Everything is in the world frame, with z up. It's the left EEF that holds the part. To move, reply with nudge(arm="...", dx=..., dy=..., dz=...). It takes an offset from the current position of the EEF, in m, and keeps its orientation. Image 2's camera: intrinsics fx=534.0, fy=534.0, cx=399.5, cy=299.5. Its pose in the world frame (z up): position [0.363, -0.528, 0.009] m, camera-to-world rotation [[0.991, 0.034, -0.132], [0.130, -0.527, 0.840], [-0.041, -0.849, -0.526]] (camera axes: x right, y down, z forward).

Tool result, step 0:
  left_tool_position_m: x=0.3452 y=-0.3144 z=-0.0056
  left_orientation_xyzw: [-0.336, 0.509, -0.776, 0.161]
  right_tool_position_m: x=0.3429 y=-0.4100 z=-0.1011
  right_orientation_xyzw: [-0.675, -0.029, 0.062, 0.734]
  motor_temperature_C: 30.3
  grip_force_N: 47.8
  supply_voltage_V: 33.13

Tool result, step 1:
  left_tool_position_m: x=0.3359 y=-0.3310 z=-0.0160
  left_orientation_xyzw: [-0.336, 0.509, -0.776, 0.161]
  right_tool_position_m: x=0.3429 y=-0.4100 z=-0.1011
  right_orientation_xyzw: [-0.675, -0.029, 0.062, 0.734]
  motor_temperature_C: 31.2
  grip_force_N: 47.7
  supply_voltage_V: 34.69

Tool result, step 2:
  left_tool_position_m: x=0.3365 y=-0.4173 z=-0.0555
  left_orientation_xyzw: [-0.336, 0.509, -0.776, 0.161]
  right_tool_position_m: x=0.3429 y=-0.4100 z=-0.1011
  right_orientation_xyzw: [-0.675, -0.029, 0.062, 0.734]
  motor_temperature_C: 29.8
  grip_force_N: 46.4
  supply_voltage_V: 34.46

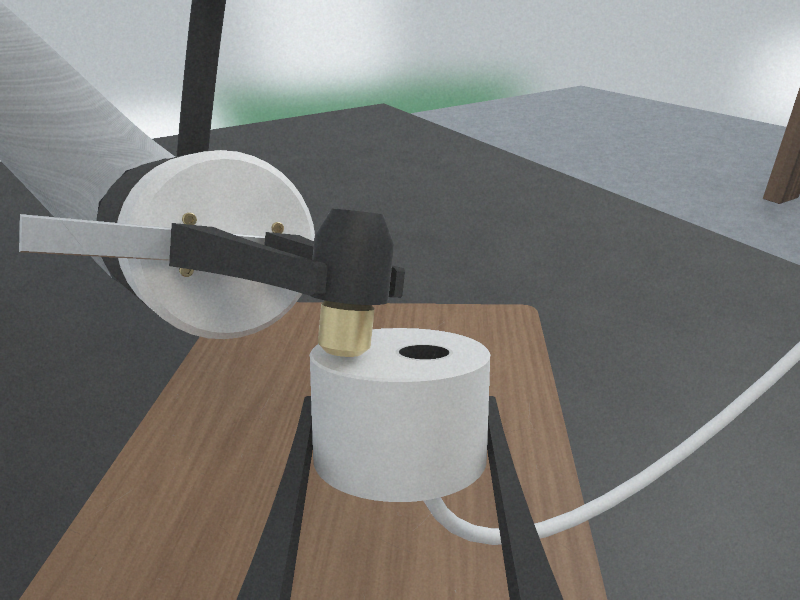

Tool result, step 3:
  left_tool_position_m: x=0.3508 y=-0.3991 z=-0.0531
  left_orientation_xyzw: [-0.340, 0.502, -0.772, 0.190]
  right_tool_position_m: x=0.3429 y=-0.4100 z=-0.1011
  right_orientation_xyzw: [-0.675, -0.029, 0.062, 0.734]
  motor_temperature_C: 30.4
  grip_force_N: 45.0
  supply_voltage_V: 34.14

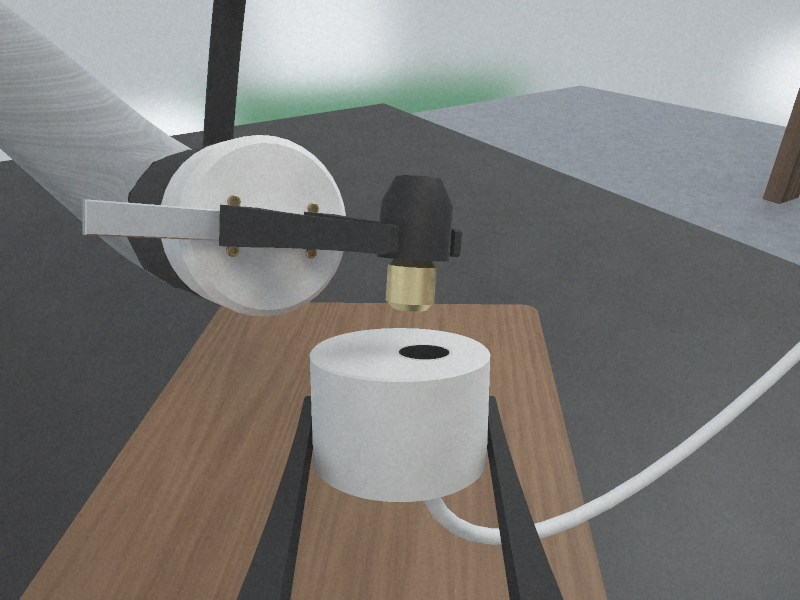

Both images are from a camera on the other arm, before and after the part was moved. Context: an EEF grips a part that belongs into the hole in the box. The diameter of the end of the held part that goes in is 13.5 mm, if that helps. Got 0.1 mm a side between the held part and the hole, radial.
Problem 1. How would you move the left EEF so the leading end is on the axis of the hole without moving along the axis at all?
nudge(arm="left", dx=0.0047, dy=-0.0050, dz=0.0019)
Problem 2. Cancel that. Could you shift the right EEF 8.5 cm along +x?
nudge(arm="right", dx=0.0850, dy=0.0000, dz=0.0000)
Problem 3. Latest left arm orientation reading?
[-0.340, 0.502, -0.772, 0.190]
